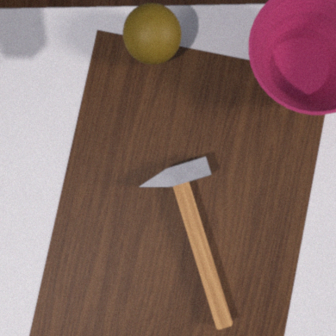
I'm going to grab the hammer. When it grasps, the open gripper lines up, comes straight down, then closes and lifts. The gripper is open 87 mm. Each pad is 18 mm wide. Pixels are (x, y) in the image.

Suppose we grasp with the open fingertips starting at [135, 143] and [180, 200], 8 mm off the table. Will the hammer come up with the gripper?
No
